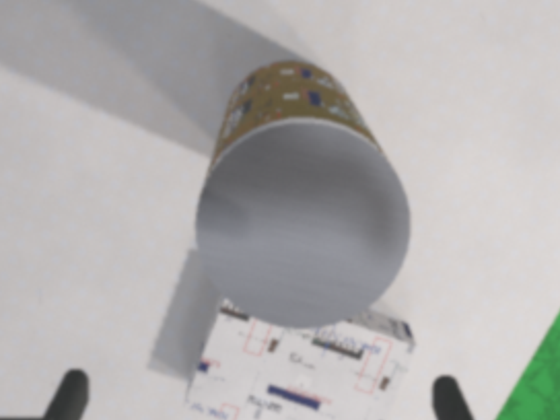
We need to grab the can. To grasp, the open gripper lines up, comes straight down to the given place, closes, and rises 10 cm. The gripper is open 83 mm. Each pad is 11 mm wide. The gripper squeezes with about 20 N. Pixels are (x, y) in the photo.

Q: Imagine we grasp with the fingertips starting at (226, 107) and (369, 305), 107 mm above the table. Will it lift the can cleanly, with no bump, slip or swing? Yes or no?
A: Yes
